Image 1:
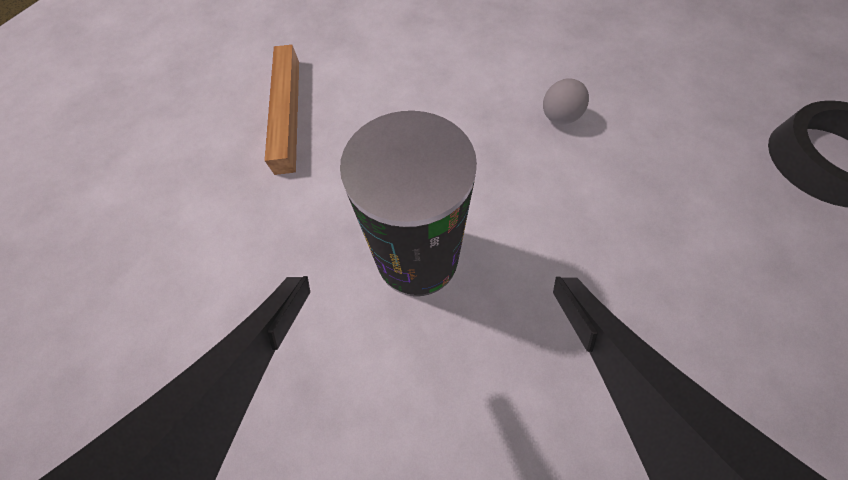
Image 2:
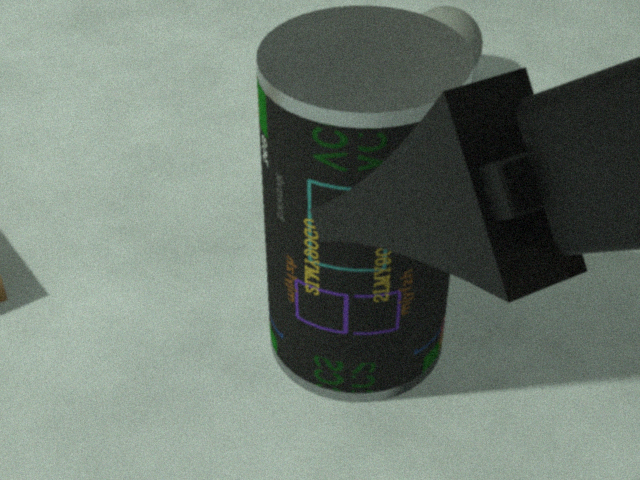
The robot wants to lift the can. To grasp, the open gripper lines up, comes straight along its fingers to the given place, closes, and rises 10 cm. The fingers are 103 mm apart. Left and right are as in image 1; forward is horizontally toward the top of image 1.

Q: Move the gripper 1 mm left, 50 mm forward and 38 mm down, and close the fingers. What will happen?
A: It's held firmly, and lifts cleanly.
